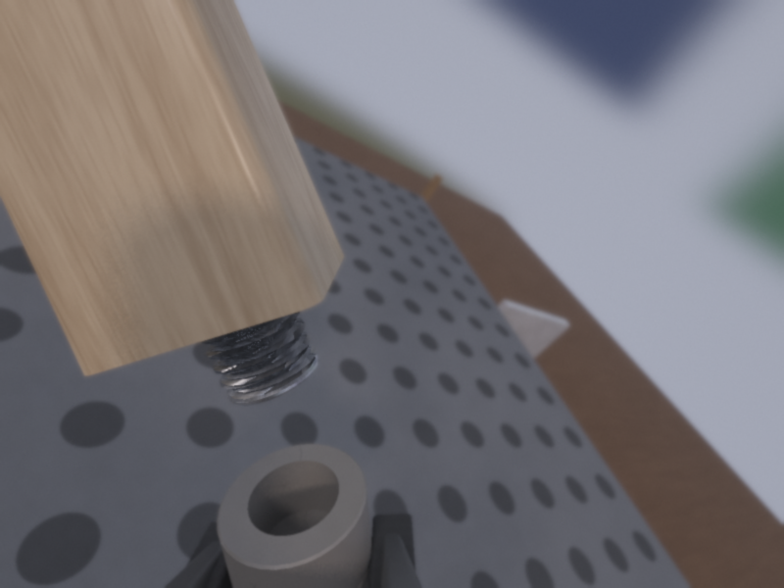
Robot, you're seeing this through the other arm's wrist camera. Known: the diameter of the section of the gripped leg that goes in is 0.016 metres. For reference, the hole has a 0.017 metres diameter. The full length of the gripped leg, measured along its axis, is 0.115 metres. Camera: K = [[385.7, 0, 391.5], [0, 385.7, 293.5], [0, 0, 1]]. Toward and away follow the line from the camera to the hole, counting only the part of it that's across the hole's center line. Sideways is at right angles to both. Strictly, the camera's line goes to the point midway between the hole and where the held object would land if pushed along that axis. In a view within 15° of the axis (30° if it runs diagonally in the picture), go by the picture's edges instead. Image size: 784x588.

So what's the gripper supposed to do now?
Swing the gripped leg's tail end 12 deg right and 9 deg toward the camera, pivoting on its tip. Then slide it straight in.
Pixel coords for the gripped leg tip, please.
[275, 378]
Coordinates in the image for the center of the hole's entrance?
[294, 494]
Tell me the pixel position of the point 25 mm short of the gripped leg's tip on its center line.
[211, 235]
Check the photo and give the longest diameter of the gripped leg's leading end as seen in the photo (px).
93
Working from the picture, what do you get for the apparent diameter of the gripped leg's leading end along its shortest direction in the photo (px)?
32
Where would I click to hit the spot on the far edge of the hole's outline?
[289, 463]
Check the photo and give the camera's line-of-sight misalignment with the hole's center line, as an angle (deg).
44
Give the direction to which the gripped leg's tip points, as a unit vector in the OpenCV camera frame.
[0.30, 0.91, 0.28]
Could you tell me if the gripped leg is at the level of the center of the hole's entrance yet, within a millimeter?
No
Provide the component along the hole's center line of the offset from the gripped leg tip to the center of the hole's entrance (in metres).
0.0258
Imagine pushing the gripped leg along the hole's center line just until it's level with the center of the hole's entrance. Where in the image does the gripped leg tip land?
[296, 494]
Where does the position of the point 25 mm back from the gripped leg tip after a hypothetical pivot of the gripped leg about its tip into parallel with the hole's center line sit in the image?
[249, 229]
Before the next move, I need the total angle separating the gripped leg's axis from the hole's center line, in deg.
15
